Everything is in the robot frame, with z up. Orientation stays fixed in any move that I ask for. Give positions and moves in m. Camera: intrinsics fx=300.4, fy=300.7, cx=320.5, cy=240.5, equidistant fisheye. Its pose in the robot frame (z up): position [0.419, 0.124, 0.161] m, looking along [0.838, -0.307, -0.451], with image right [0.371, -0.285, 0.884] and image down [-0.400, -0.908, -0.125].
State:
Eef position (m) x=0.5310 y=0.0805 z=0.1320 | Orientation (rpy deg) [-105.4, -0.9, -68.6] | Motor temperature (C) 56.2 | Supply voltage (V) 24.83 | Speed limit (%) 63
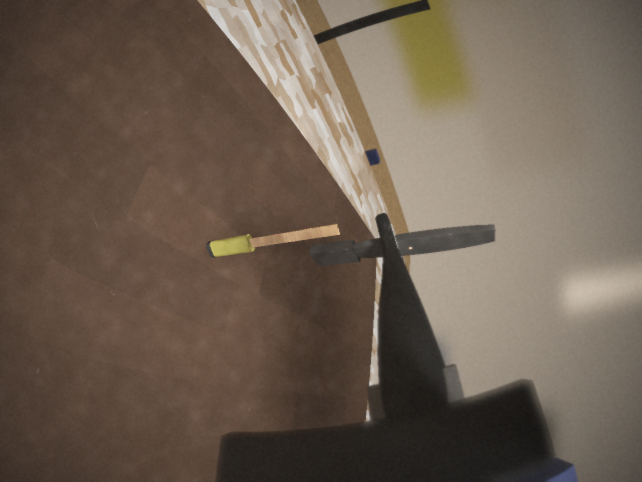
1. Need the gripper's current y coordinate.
0.0805
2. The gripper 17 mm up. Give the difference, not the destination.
x=0.0000 y=0.0000 z=0.0170
